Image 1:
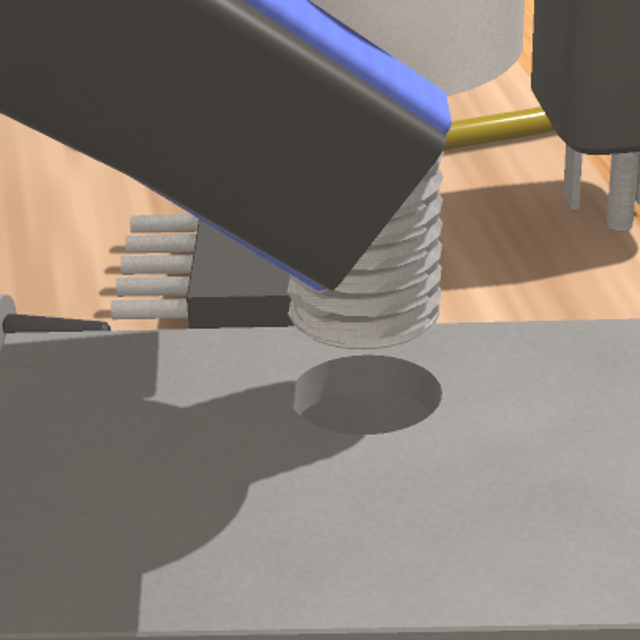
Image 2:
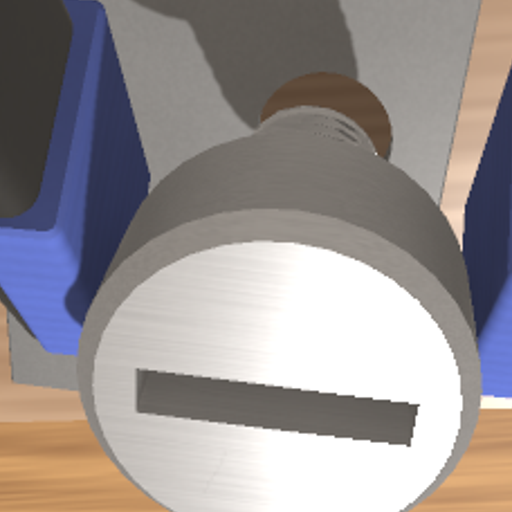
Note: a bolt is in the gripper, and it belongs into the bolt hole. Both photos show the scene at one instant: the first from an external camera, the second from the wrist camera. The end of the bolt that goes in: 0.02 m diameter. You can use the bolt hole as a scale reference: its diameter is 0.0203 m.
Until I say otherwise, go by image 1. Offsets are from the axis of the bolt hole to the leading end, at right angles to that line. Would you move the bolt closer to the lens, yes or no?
No
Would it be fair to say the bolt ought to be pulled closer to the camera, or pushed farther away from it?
pushed
